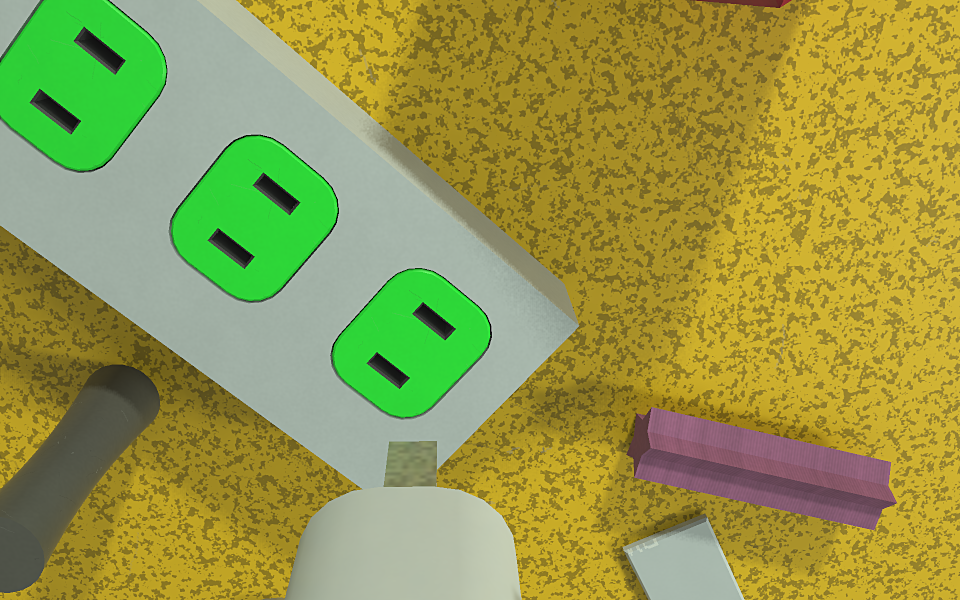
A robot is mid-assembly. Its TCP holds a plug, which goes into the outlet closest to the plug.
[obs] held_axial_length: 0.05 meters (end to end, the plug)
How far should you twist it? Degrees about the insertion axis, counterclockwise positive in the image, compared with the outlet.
-41

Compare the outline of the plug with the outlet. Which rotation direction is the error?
Counterclockwise

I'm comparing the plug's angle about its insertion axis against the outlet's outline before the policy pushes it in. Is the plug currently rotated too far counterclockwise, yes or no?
Yes.

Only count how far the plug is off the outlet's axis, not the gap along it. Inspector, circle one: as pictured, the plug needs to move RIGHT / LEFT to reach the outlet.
Left

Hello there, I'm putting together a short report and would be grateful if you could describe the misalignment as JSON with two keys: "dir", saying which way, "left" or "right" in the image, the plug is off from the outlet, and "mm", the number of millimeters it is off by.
{"dir": "right", "mm": 2.7}

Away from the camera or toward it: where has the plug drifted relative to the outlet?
Away from it

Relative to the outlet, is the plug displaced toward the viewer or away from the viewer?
Away from the viewer

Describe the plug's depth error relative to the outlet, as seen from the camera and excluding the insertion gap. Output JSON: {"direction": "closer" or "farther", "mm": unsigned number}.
{"direction": "farther", "mm": 2.1}
